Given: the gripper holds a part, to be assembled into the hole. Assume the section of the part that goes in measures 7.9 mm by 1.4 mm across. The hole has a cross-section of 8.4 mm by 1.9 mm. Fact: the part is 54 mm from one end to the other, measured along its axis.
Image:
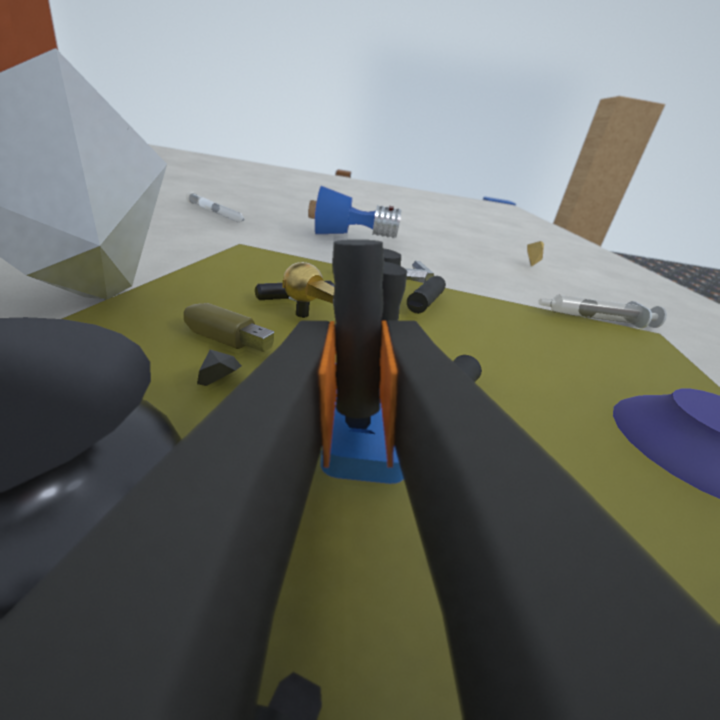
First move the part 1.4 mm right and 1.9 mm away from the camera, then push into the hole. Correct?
No. Tilt the part's upper end 9° right and 6° towards the camera, pivoting on its bottom. Twist it 10° counterclockwise, as seen from its upper end. Then make that move, and slide it straight in.
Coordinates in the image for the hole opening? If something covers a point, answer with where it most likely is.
(362, 430)
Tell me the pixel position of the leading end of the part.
(358, 428)
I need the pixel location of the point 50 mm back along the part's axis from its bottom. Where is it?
(358, 258)
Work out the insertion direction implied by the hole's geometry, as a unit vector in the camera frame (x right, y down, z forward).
[-0.15, 0.85, 0.50]
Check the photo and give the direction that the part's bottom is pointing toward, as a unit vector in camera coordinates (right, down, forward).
[0.00, 0.92, 0.40]
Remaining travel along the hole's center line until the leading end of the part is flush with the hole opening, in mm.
2.3 mm
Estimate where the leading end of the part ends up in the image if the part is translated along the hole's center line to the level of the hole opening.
(357, 433)
